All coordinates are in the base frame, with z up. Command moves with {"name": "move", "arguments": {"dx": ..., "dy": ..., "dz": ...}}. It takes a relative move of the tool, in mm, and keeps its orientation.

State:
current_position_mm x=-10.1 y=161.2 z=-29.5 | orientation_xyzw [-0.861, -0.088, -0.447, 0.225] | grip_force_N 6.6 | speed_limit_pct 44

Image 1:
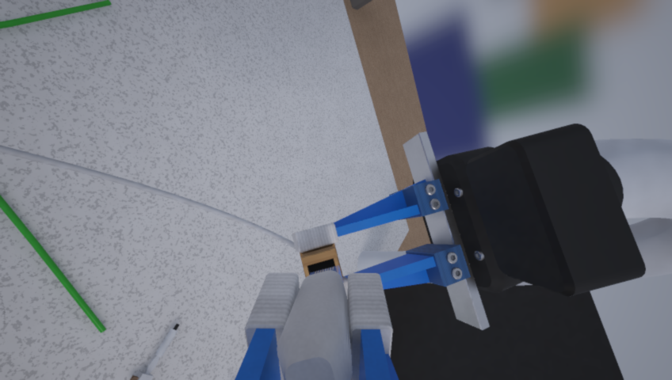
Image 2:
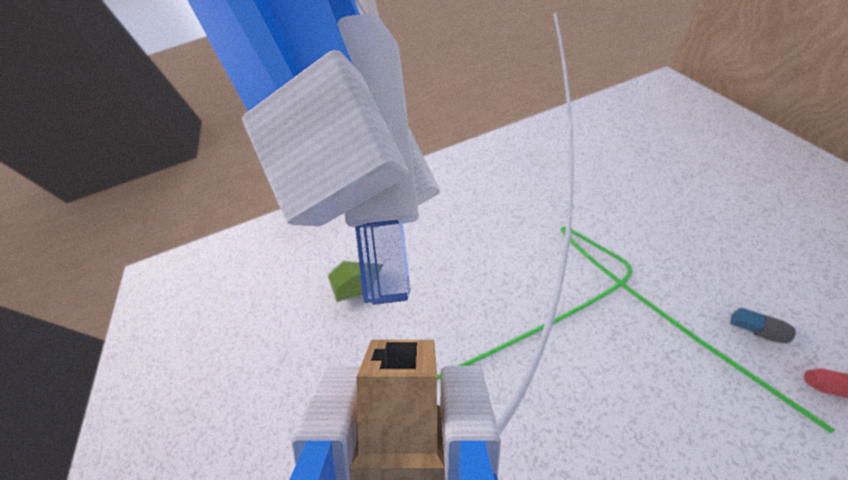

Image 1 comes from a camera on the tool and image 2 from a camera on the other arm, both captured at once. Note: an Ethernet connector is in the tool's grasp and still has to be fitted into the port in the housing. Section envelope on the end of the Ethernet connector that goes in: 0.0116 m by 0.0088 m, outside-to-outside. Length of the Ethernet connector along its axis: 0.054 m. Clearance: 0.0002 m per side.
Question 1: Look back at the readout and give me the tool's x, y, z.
x=-10.1 y=161.2 z=-29.5
